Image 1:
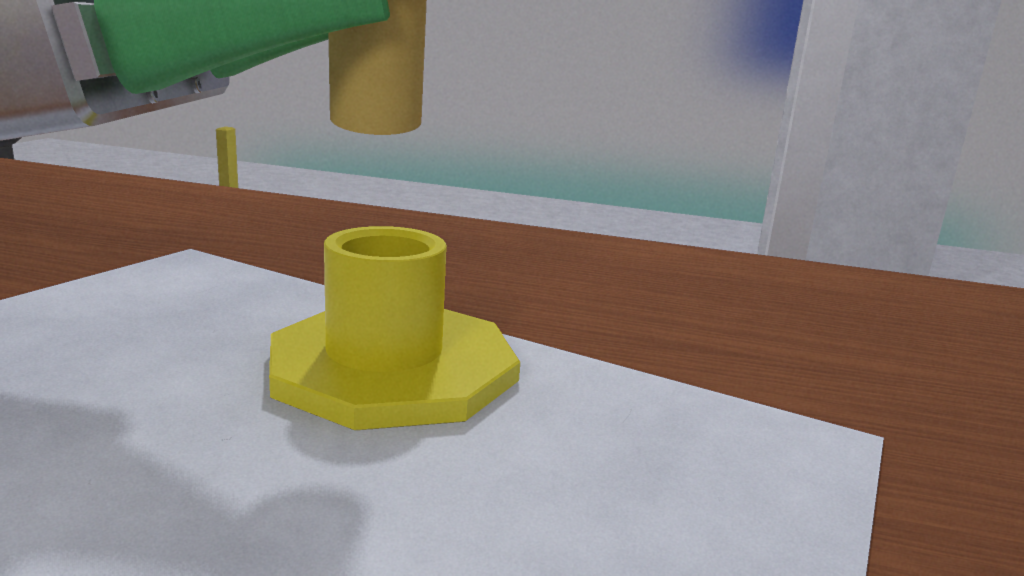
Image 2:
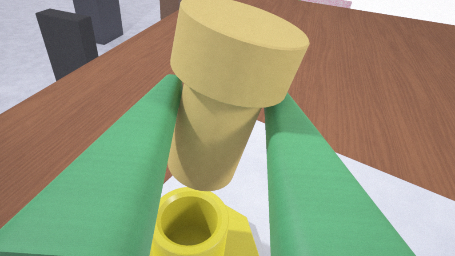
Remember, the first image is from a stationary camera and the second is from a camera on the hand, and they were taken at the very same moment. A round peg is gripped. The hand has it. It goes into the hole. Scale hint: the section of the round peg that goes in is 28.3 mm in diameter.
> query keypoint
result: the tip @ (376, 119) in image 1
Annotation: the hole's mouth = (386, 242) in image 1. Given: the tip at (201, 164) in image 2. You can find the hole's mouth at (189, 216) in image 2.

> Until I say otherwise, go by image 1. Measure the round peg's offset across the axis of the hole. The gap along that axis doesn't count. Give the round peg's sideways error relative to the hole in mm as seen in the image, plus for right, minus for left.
-3.6 mm
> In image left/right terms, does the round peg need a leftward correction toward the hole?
No
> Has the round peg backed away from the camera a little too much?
No
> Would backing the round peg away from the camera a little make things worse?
No
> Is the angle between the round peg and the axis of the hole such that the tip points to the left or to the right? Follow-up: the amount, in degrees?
0°
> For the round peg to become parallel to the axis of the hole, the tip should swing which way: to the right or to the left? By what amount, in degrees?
0°
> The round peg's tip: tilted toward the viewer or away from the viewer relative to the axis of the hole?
away
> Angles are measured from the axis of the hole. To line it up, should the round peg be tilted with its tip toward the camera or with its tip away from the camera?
Tilt it 11° with its tip toward the camera.
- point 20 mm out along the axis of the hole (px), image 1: (386, 183)
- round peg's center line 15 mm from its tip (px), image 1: (376, 71)
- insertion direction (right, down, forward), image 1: [-0.07, 0.94, 0.33]
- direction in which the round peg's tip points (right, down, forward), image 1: [-0.10, 0.86, 0.50]
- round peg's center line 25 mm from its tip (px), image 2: (216, 117)
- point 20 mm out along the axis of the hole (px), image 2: (190, 191)
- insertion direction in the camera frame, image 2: [-0.08, 0.79, 0.61]
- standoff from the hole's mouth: 41.3 mm
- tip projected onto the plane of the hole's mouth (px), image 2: (198, 222)
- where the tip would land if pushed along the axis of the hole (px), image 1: (375, 245)
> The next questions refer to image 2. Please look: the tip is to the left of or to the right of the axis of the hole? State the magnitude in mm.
4.7 mm right
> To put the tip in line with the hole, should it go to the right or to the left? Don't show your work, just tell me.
left
